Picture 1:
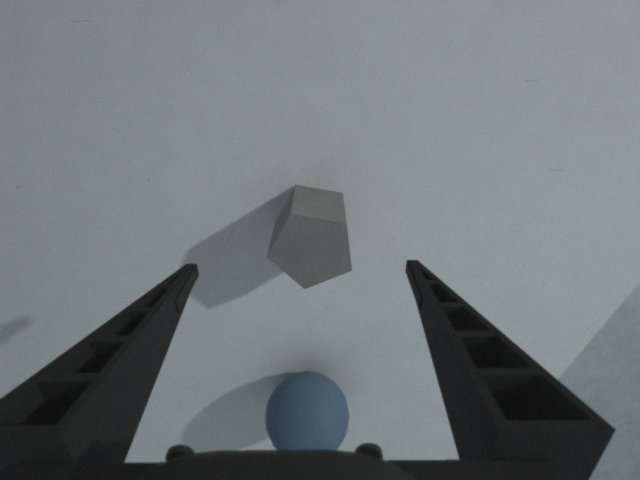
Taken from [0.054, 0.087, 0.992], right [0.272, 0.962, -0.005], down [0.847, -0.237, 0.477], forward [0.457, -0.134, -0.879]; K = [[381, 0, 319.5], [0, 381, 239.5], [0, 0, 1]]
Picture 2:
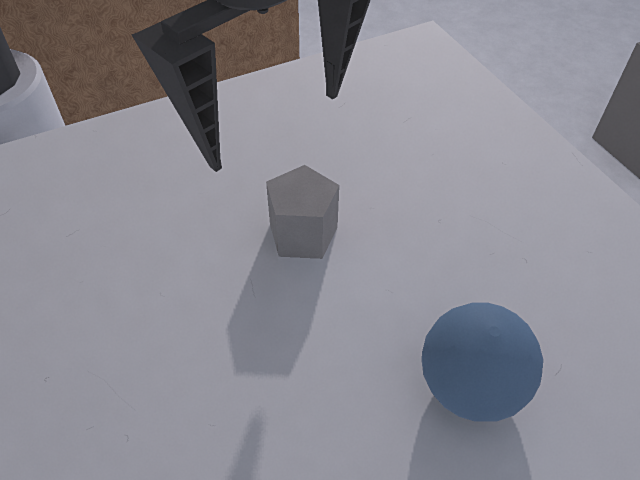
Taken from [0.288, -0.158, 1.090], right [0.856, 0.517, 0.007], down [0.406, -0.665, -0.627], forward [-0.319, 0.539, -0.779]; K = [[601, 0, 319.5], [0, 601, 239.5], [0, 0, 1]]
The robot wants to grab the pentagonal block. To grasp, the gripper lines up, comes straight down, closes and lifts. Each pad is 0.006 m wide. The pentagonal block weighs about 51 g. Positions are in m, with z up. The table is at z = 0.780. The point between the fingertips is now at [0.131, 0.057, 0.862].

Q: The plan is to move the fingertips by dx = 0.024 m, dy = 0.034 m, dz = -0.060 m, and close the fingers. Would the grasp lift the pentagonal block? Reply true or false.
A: false
